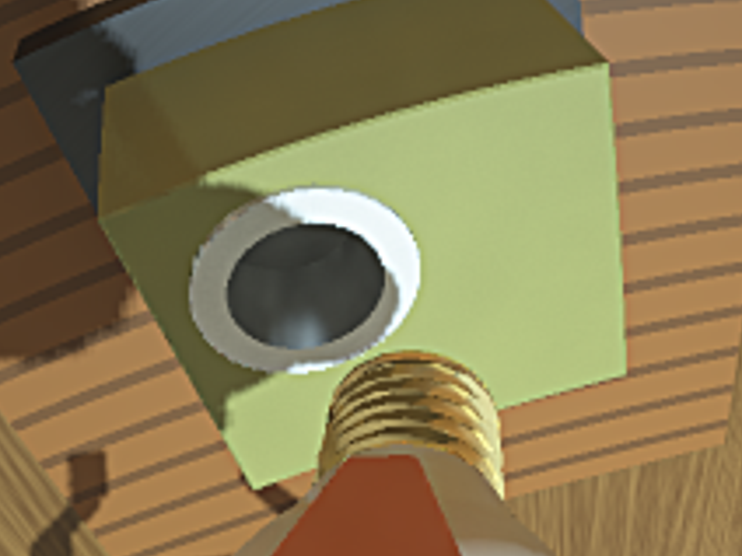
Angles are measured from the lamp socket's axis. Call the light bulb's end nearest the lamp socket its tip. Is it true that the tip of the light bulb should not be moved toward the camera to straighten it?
No
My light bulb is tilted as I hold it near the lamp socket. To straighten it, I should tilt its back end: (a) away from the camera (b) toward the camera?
a
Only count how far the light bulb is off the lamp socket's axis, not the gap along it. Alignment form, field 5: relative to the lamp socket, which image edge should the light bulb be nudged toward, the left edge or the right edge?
Left edge
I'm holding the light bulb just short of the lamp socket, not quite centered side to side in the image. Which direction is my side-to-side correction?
Leftward.
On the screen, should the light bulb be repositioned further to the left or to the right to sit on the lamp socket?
It should be repositioned further to the left.
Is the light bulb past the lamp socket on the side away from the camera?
Yes
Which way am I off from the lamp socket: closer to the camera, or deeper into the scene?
Deeper into the scene.
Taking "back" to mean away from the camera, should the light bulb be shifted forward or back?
forward
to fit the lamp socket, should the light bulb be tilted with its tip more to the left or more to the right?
left
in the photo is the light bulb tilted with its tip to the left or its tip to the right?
right
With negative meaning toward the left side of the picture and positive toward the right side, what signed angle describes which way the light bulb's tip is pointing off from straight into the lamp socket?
+12°
